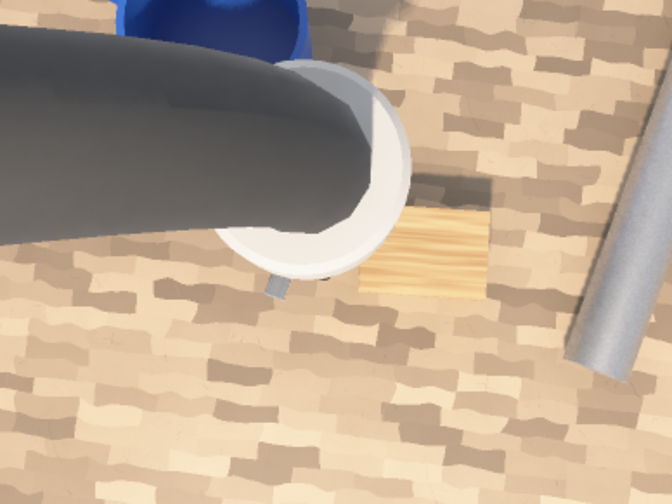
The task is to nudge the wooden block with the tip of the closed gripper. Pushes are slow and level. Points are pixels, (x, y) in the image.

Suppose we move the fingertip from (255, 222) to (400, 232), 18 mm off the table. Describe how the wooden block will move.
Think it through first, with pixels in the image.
In the image, it goes mostly right.
The center of mass is at (423, 252).
The push's line passes above the center of mass.
Pushing right, above the center of mass, turns it clockwise.
Answer: It slides, and turns clockwise by about 20° (seen from above).
